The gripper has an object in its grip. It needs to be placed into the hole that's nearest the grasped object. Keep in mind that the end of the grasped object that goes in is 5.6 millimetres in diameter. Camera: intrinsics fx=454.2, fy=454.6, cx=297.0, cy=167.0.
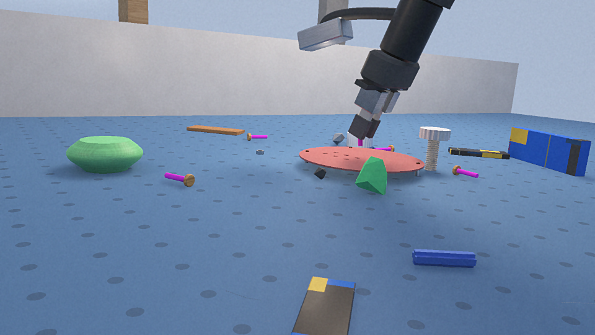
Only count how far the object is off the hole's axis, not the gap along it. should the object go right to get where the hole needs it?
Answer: no
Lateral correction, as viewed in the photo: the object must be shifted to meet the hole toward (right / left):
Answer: Left
